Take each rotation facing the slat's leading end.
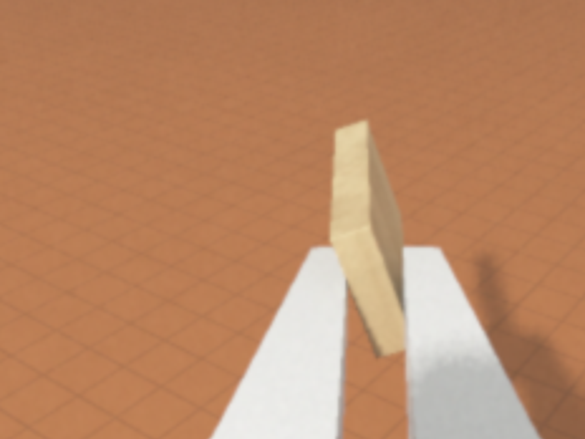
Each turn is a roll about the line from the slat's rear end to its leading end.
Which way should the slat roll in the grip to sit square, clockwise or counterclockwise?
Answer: counterclockwise

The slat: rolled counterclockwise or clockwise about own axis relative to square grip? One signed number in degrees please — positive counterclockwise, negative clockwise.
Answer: -19
